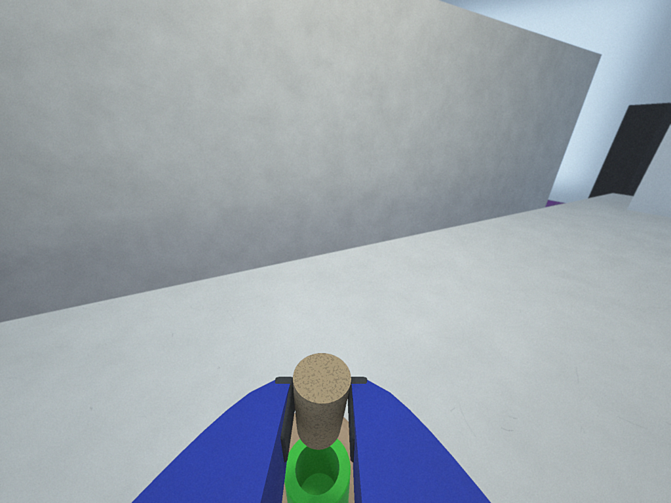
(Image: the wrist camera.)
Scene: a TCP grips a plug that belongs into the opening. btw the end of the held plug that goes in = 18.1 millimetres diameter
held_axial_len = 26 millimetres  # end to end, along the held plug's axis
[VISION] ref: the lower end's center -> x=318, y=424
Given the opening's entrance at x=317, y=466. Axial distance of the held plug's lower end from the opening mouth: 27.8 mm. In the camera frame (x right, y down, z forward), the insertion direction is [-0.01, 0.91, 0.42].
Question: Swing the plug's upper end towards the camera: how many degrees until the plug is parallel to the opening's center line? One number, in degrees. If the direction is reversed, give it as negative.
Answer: 0
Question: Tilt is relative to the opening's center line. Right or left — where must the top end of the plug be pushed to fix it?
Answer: It must be pushed to the left.
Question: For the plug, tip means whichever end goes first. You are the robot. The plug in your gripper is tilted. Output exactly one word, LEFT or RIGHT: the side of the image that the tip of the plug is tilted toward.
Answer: LEFT
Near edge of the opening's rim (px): x=318, y=495
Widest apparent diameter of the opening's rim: 53 px
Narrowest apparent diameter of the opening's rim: 44 px
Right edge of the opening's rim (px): x=339, y=464
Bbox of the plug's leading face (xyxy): [296, 403, 340, 449]
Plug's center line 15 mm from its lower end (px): x=320, y=398
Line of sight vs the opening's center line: 24°
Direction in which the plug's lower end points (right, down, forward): [-0.07, 0.91, 0.41]
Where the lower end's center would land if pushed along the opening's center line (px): x=319, y=465
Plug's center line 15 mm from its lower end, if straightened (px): x=318, y=398
